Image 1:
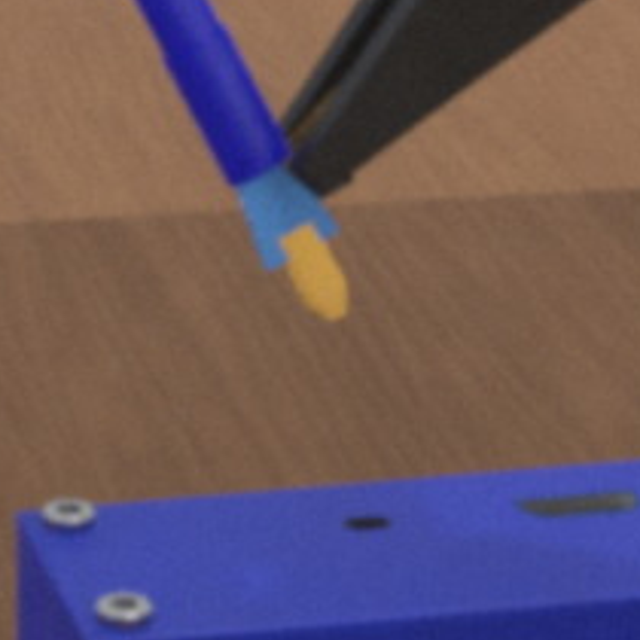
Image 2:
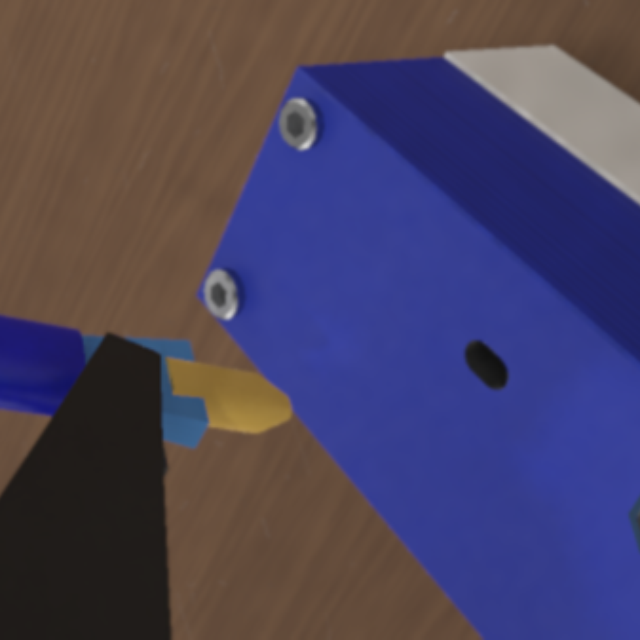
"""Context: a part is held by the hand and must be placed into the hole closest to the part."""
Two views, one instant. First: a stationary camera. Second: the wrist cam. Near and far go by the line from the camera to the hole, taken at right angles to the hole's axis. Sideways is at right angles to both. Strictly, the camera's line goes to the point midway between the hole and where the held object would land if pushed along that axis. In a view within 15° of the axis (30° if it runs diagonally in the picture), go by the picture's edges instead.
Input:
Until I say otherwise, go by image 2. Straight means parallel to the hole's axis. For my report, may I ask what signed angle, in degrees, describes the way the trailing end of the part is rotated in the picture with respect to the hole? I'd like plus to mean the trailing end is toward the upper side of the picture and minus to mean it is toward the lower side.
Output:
+26°

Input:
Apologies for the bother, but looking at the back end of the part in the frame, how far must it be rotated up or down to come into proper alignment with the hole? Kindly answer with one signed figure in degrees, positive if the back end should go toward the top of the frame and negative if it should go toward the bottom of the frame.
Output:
-26°

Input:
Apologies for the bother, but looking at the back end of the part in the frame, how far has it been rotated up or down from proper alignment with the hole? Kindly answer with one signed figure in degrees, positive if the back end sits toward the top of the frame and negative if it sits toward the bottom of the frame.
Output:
+26°

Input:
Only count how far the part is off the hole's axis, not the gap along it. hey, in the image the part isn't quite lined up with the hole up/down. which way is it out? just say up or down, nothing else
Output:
up

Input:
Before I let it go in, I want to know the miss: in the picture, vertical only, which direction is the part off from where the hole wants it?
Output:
Up

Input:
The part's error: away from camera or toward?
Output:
Away from the camera.

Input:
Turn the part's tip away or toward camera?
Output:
away

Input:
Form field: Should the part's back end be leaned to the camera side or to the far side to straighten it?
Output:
The back end should be leaned 8° to the camera side.
